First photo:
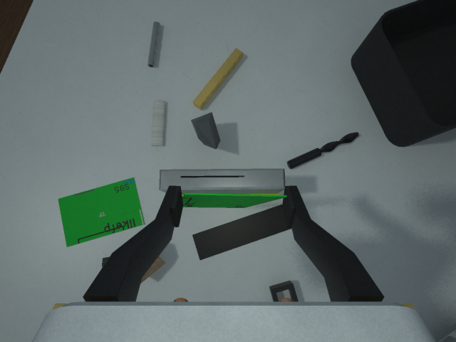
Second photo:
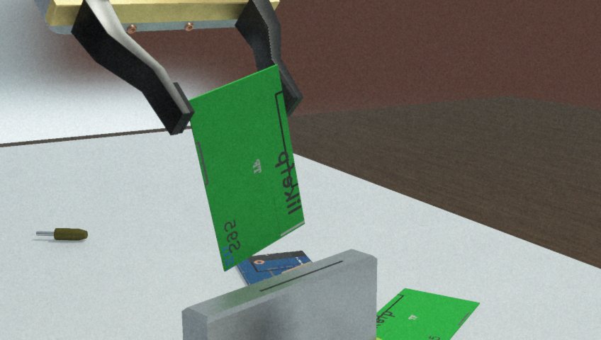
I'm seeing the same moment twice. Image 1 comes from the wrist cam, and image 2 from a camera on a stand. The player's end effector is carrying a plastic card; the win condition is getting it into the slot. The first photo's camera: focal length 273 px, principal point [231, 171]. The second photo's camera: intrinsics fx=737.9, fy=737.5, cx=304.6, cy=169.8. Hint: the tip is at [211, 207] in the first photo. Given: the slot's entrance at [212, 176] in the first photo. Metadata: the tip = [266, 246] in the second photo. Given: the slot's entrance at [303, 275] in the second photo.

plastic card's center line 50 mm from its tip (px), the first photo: [224, 201]
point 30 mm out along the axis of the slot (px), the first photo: [209, 170]
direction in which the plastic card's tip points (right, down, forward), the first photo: [-0.22, 0.20, 0.95]
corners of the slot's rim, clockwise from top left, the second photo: [260, 290], [340, 260], [342, 261], [262, 291]
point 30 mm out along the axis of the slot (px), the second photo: [303, 214]
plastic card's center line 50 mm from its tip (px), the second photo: [248, 154]
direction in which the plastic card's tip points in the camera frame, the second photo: [0.15, 0.91, 0.40]
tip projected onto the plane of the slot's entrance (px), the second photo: [266, 261]
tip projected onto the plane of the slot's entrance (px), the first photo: [212, 207]

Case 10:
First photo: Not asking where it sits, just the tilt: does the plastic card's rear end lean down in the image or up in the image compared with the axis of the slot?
up

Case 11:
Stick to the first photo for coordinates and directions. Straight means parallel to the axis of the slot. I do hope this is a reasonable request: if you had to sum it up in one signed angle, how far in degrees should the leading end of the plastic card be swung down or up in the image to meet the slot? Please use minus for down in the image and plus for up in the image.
+2°

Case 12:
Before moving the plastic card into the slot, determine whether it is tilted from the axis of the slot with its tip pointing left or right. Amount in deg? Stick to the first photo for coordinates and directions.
left, 13 deg

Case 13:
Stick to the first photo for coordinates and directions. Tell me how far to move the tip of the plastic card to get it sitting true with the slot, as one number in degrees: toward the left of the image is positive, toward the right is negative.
-13°

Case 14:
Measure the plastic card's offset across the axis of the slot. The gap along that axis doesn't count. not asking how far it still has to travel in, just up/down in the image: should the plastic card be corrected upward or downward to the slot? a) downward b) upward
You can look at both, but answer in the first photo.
b

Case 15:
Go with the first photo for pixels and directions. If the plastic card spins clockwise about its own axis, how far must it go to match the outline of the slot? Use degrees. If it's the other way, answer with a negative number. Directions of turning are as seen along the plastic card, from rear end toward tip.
-1

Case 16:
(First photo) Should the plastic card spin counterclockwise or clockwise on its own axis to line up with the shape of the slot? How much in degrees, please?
counterclockwise, 1 deg

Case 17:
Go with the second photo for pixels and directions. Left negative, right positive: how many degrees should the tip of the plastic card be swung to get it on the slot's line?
-8°

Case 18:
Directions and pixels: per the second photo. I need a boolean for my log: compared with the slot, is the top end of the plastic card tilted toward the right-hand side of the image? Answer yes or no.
no
